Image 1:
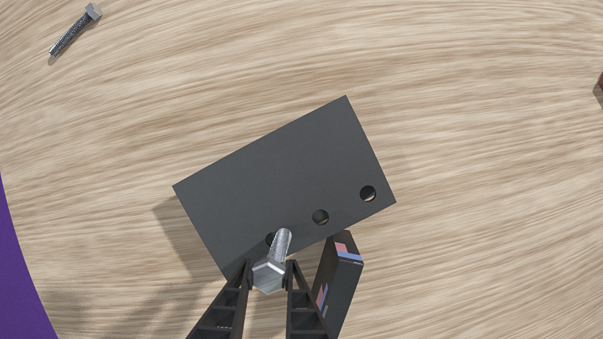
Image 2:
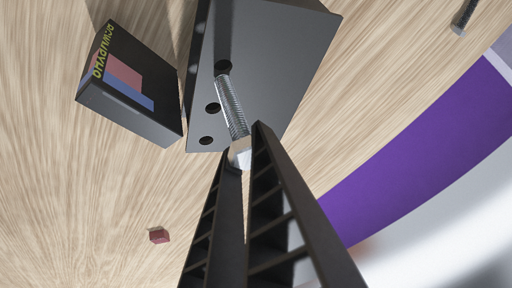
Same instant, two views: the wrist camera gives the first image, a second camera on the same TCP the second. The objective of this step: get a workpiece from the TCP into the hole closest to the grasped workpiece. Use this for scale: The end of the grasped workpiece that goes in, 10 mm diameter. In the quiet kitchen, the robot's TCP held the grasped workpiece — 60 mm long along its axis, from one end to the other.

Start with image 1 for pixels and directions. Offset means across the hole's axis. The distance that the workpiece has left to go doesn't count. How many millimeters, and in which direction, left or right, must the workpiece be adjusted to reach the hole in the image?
6.0 mm, left
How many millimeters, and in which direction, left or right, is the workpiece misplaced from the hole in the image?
6.0 mm, right
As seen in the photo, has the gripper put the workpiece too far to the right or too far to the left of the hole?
It has put it too far to the right.
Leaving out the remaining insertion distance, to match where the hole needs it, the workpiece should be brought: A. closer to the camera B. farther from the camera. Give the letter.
B
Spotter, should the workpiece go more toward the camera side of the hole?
No
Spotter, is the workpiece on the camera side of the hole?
Yes
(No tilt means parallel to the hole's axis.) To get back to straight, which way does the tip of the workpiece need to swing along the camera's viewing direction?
Away from the camera
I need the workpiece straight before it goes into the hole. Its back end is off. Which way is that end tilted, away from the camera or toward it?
Away from the camera.
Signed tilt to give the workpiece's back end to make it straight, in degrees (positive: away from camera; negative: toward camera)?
-2°
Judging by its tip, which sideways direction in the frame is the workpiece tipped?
Right
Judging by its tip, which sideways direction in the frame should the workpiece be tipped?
Left
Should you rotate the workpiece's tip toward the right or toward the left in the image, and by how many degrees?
Toward the left, 4°
